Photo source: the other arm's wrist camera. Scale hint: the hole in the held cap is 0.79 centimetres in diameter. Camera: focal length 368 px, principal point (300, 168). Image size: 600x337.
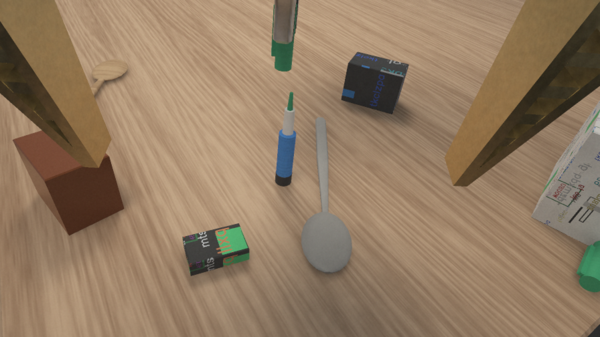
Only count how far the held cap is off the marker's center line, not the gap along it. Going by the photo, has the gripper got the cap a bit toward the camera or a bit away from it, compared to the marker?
A bit away from the camera, 24 mm.
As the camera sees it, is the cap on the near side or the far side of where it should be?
the far side
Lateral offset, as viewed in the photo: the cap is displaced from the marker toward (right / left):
Left
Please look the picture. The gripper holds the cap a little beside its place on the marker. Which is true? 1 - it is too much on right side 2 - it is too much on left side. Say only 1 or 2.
2
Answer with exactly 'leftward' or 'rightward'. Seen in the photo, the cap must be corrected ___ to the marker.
rightward
